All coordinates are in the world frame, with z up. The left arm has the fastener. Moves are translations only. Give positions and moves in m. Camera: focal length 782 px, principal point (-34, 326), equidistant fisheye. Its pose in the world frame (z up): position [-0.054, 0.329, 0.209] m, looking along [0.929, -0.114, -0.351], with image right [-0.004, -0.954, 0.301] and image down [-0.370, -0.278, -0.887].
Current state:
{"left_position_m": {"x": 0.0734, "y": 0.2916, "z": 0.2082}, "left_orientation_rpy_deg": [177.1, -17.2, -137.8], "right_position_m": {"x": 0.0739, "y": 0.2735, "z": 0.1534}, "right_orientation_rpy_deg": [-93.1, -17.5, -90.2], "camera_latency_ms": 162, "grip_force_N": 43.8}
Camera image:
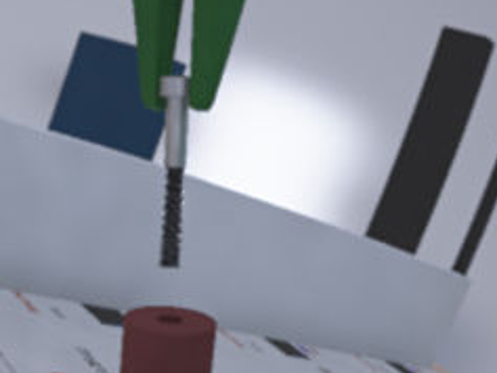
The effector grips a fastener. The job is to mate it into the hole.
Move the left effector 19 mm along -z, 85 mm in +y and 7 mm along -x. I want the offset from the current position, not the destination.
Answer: {"x": -0.0070, "y": 0.0850, "z": -0.0190}
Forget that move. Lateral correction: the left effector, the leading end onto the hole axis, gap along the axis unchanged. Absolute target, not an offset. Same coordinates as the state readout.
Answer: {"x": 0.0749, "y": 0.2903, "z": 0.2085}
